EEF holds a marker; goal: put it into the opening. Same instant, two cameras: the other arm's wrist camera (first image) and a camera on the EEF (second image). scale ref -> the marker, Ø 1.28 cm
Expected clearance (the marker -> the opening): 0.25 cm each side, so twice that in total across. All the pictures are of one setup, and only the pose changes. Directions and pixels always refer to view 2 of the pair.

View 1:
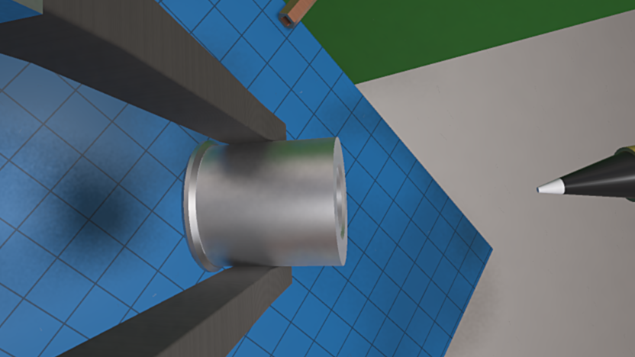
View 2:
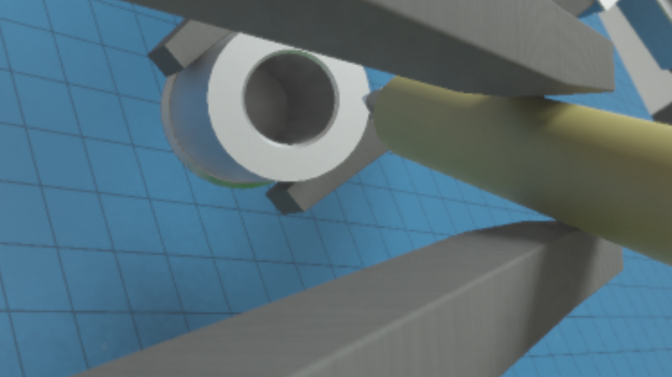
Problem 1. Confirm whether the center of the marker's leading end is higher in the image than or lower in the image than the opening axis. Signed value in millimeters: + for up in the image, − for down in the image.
-2.5
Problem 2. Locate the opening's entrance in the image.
x=291, y=98
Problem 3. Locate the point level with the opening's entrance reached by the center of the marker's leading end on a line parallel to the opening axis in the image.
x=279, y=114

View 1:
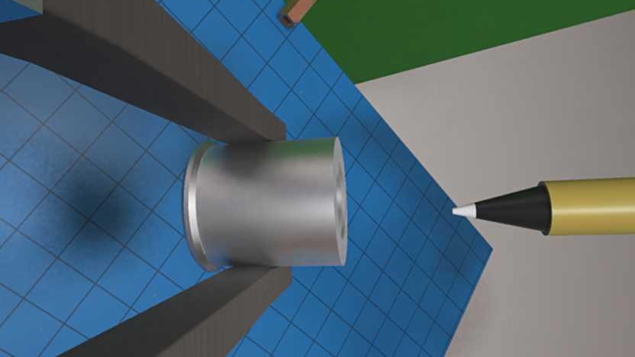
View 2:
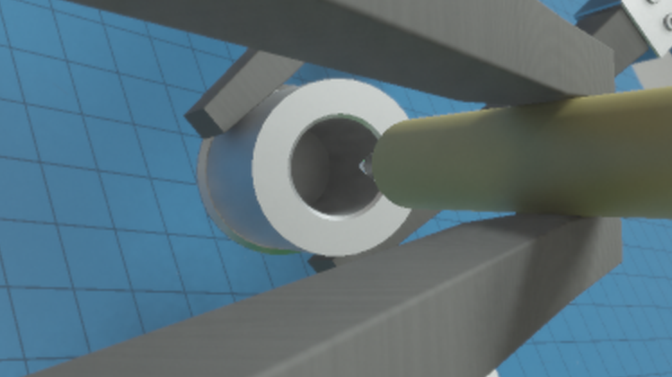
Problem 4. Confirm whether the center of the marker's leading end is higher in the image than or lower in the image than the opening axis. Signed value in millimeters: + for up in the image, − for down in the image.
0.0
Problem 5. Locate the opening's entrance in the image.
x=340, y=166
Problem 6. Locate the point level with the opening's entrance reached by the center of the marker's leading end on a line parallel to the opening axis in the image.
x=309, y=168

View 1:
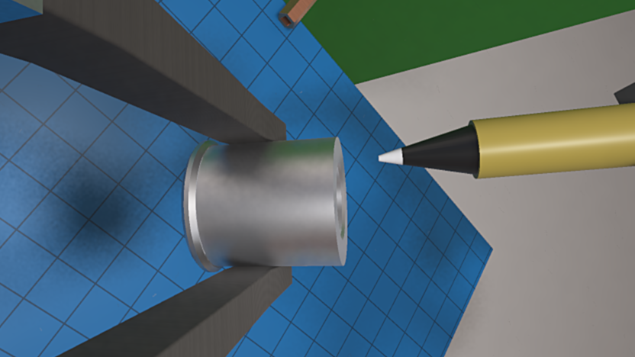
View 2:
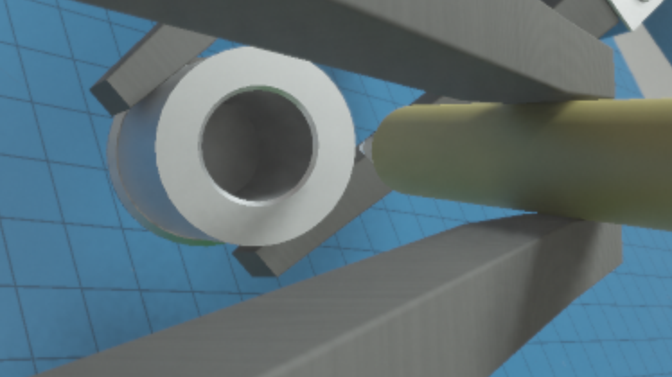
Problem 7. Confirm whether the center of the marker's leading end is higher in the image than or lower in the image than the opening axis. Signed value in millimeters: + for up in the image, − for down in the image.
-1.8
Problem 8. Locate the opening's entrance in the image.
x=259, y=145
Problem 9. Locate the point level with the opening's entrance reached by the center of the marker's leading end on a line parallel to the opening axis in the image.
x=341, y=149
